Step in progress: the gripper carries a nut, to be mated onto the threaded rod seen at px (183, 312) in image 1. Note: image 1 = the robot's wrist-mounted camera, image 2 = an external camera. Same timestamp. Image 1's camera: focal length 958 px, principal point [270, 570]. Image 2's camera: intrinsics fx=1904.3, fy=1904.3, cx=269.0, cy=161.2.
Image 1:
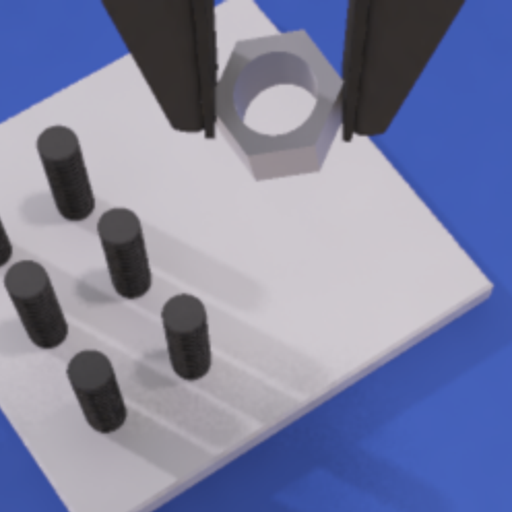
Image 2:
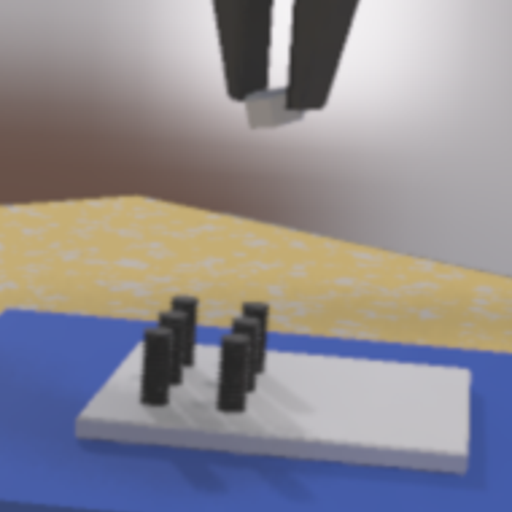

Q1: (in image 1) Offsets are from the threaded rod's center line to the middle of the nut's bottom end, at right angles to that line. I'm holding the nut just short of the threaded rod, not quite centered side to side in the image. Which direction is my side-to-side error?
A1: Rightward.

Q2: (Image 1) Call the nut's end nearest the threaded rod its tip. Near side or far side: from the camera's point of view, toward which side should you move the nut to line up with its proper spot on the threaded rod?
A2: Far side

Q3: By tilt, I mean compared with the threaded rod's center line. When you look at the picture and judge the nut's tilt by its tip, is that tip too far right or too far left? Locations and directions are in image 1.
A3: The tip is too far right.

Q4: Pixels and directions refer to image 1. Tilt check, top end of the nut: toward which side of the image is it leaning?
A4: Left

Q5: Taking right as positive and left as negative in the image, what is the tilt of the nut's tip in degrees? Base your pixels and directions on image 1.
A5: 9°

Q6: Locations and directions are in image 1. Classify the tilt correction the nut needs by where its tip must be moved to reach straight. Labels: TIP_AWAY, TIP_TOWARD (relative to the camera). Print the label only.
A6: TIP_TOWARD
